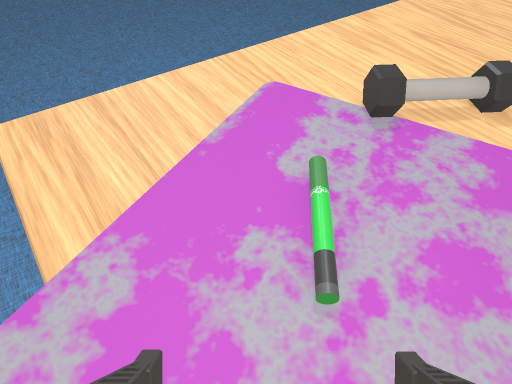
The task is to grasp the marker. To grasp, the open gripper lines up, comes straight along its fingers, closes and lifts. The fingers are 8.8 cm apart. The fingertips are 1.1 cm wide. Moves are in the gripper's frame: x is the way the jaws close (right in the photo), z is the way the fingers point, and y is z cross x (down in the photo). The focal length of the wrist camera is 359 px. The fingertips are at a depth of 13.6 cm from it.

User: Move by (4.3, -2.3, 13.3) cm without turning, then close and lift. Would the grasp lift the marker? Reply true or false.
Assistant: true

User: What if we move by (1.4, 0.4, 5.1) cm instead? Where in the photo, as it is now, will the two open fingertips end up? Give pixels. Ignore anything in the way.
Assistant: (213, 325) and (381, 327)

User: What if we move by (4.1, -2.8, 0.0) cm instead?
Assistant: (271, 296) and (503, 298)

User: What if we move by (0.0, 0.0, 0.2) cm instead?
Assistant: (164, 365) and (392, 367)

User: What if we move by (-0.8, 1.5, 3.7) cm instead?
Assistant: (165, 359) and (347, 360)

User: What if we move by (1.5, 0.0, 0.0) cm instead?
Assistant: (203, 368) and (434, 369)

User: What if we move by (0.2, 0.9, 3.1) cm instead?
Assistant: (183, 352) and (371, 353)
